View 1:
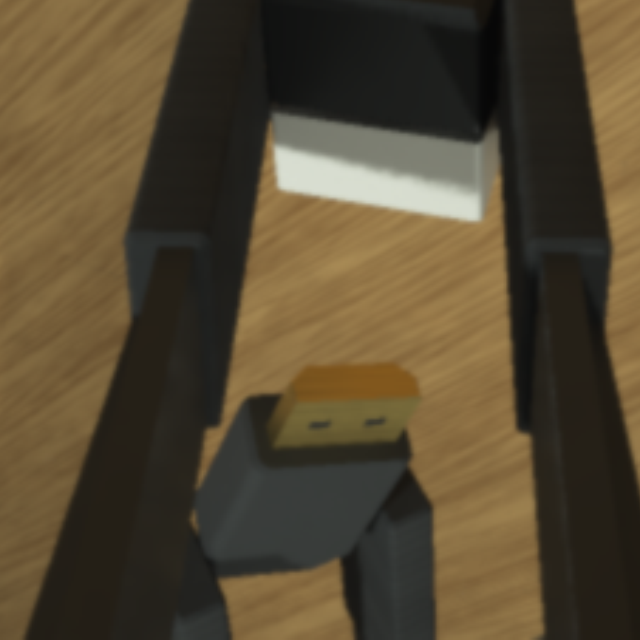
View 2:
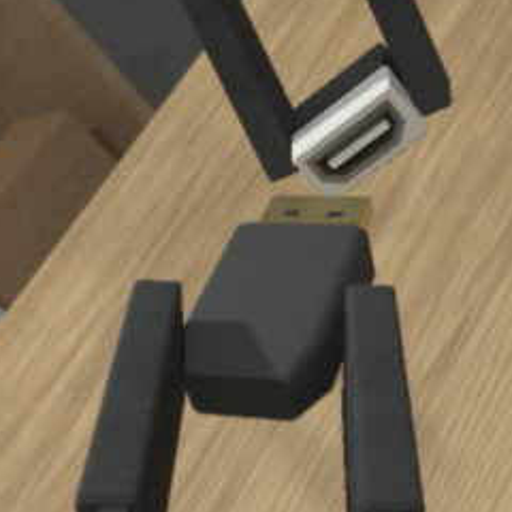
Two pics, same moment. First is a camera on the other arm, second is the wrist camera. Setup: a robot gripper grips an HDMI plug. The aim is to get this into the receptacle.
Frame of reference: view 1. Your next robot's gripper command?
Swing the HDMI plug's back end 20° right and 7° closer to the camera, pivoting on its tip. Roll it 30° counterclockwise, as seen from its back end. Move the HDMI plug 4.7 mm right and 3.5 mm farther from the camera. Then guide it straight in.
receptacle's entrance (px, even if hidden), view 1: (391, 170)
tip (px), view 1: (355, 382)
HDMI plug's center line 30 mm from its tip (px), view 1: (274, 521)
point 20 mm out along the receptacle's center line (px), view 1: (397, 312)
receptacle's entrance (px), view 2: (359, 147)
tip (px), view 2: (325, 208)
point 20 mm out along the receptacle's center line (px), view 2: (364, 199)
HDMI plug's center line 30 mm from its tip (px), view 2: (256, 360)
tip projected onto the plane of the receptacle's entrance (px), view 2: (322, 137)
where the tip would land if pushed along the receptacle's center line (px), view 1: (342, 200)
